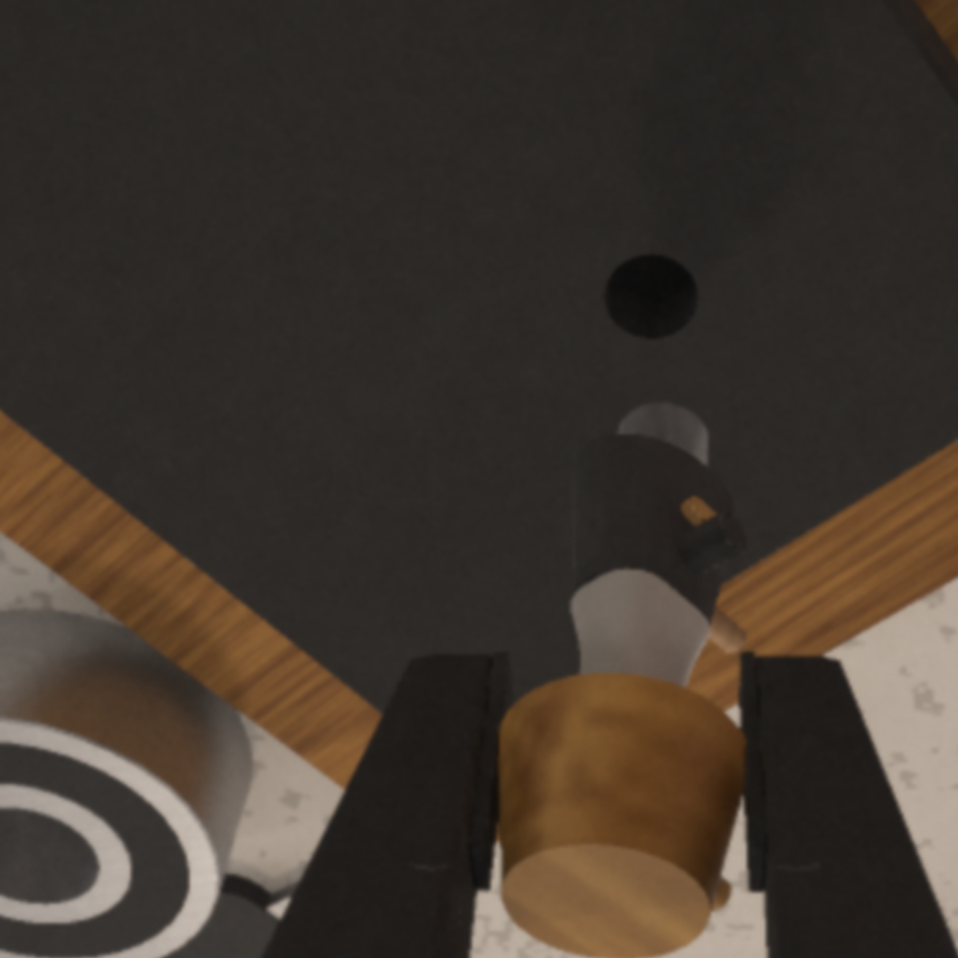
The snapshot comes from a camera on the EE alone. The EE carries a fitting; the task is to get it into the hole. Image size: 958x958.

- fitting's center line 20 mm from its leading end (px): (641, 613)

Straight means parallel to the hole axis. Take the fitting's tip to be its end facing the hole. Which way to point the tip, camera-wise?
Away from the camera.
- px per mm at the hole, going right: 11.6
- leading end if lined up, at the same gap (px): (649, 371)
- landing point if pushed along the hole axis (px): (663, 359)
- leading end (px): (663, 436)
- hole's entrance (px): (651, 297)

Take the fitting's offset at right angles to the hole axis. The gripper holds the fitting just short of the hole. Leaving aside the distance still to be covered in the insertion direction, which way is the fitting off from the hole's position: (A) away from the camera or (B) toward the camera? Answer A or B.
A

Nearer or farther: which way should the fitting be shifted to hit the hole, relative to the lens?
Nearer
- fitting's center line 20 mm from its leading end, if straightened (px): (662, 589)

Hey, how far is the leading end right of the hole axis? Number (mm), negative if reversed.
1

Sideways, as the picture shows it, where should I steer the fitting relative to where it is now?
Further left
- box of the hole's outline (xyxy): [604, 254, 698, 338]
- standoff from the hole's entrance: 12 mm
